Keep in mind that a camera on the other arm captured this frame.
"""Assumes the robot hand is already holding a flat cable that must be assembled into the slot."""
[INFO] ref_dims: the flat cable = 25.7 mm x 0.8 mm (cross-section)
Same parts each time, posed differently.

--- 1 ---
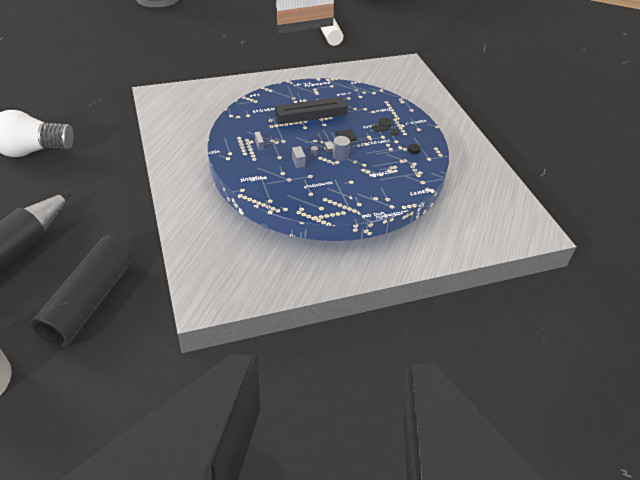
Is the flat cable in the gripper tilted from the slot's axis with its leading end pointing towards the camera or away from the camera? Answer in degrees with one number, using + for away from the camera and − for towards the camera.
-5

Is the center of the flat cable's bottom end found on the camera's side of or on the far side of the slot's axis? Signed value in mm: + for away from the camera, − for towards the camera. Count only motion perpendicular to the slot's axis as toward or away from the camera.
12

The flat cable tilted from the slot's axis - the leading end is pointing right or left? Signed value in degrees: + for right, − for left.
3

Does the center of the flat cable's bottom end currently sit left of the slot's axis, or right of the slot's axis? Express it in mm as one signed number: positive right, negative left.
-4

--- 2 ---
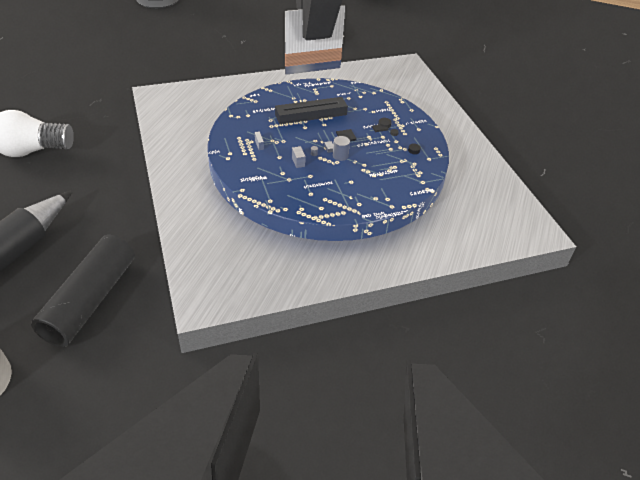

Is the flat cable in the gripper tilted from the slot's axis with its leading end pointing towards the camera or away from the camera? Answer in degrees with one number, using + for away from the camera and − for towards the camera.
0

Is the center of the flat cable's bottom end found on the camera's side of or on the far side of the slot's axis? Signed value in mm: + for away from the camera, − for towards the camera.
0

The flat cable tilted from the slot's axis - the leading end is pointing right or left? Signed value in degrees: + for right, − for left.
0

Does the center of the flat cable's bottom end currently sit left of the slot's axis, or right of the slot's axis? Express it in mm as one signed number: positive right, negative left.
0

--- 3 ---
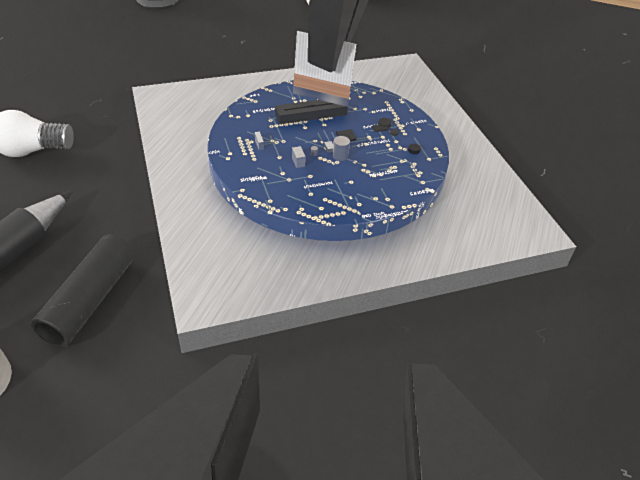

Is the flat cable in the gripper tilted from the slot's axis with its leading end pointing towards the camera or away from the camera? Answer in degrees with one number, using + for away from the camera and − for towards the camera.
-3

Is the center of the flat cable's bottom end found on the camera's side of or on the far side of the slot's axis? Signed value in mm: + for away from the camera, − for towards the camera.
-10

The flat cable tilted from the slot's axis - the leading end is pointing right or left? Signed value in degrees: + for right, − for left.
-2

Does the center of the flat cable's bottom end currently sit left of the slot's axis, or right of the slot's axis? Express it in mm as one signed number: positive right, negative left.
4

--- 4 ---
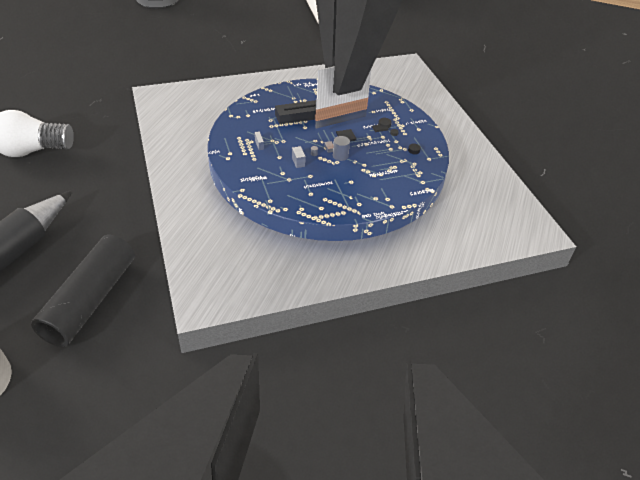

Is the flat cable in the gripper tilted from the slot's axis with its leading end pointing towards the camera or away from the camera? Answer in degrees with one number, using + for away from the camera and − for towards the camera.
0

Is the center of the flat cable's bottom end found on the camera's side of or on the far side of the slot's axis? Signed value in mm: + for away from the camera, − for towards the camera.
-12

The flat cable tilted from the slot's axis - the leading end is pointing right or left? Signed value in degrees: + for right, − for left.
0

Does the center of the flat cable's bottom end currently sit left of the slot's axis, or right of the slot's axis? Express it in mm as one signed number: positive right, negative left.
14

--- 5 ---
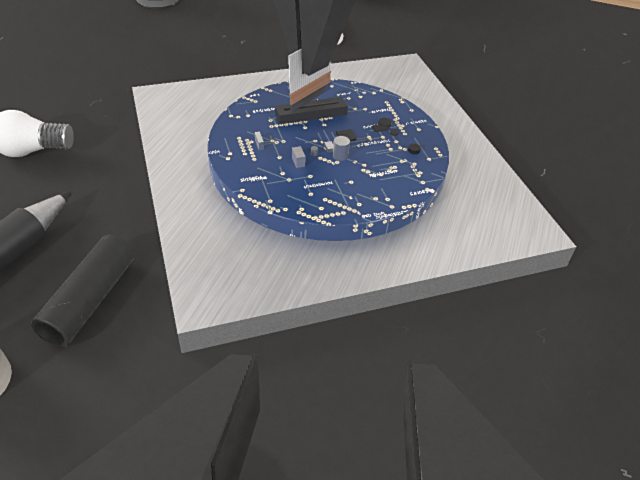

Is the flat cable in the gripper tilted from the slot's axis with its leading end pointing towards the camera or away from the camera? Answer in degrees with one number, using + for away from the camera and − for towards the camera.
3

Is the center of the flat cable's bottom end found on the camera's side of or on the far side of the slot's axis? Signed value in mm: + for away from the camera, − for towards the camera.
2

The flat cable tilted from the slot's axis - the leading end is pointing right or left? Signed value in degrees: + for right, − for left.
3

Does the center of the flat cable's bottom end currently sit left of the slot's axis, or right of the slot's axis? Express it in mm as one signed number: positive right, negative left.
0

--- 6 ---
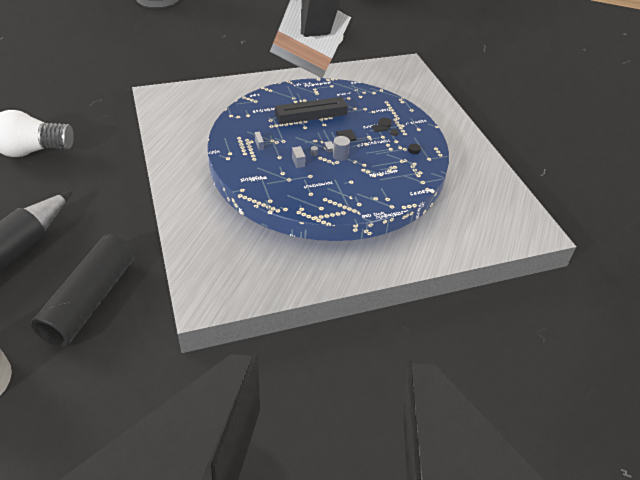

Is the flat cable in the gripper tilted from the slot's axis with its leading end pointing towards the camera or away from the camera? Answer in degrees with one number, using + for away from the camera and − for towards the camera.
-7

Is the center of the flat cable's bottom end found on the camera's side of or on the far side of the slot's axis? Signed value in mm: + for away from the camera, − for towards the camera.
-3

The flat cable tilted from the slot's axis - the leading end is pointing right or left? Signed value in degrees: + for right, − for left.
-21

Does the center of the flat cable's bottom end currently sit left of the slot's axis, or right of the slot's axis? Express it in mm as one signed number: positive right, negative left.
-7

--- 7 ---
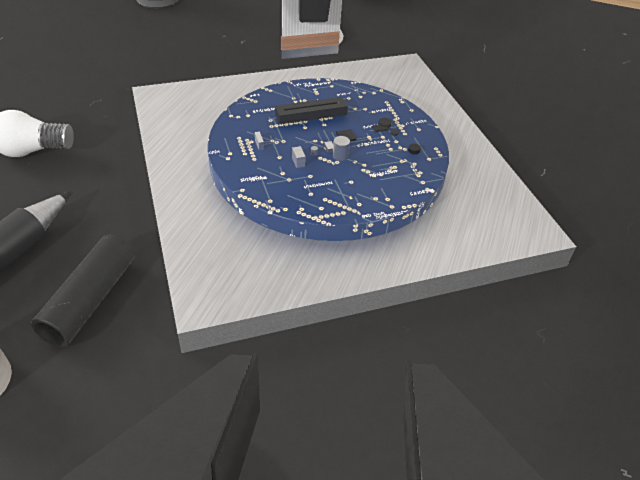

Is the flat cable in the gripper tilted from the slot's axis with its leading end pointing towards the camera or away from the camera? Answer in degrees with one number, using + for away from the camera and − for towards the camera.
-3

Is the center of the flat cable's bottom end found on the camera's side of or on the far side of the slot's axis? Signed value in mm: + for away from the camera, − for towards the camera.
-2

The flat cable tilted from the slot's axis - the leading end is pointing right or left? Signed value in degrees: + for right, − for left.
0

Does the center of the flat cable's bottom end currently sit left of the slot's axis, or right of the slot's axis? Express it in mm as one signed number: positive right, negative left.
-2
